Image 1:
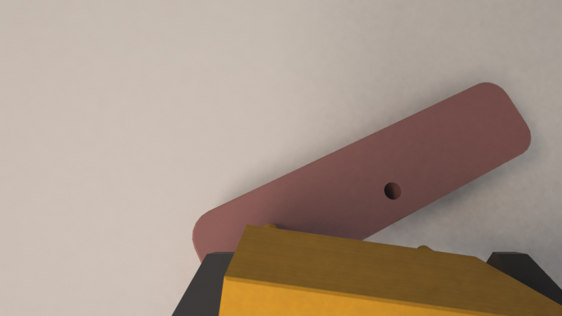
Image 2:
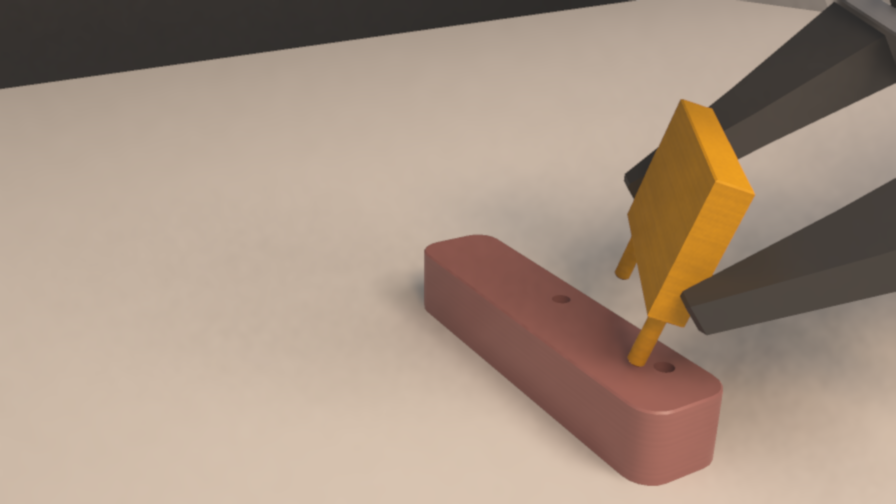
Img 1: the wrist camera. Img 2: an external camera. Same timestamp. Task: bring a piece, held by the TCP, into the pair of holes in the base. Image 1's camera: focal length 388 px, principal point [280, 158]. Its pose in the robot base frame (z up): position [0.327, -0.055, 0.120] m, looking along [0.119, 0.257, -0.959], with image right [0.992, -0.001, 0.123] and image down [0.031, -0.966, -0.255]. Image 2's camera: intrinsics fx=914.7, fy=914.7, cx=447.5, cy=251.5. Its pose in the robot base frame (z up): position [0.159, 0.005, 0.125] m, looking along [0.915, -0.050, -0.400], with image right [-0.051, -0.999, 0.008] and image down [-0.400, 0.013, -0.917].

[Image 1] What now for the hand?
Swing the piece's rear end 14° toward the top of the picture and 11° further from the camera, pivoting on its leading end. Turn it 34° anticlockwise, as seen from its rear end. Move the piece 5.8 mm toward the top of the picture and 1.8 mm nearer to the camera. Then slide it straight in.
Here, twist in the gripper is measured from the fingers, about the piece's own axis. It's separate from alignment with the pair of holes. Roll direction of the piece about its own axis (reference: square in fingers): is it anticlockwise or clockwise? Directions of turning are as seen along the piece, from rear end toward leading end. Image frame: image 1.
Clockwise
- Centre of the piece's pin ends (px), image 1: [346, 242]
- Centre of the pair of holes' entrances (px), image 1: [331, 222]
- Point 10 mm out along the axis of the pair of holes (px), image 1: [341, 218]
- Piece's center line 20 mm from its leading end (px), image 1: [362, 266]
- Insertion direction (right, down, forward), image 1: [-0.12, 0.25, 0.96]
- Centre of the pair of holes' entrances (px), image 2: [609, 330]
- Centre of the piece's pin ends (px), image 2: [627, 316]
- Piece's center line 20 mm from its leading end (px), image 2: [660, 249]
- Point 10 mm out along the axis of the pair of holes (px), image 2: [612, 293]
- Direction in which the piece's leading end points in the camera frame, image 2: [-0.30, 0.83, 0.47]
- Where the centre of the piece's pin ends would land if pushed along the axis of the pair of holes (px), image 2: [626, 324]
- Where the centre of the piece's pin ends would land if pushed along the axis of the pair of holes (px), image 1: [344, 242]
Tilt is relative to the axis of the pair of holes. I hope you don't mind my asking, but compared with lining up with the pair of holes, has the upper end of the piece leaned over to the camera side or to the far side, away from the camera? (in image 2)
Camera side
